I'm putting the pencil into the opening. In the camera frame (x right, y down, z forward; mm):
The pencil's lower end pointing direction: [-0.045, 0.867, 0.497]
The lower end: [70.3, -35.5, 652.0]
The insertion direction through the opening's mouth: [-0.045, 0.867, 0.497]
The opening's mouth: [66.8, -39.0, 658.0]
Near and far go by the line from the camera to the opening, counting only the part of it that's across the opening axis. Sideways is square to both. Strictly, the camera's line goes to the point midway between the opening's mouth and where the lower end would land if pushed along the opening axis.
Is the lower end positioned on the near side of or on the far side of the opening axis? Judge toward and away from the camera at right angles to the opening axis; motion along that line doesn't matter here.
Near side
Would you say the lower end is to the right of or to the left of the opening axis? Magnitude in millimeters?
4.4 mm right
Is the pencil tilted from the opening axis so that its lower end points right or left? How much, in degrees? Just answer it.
0°
